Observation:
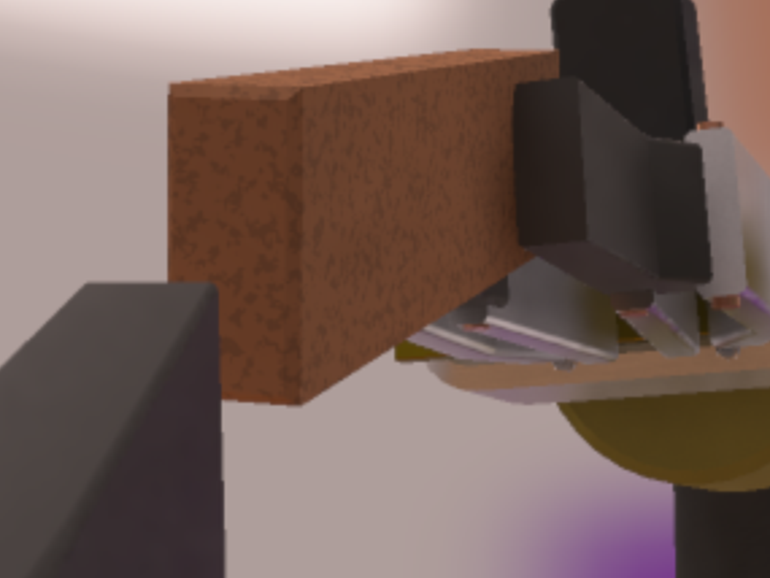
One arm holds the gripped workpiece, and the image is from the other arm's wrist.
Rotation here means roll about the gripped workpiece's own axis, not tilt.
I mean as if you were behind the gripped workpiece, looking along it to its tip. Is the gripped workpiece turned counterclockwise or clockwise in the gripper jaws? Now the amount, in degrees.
9° counterclockwise
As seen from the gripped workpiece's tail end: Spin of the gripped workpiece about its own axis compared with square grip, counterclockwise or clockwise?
Counterclockwise
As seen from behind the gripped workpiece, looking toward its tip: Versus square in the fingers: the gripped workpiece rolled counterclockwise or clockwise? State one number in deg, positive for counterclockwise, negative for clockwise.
+9
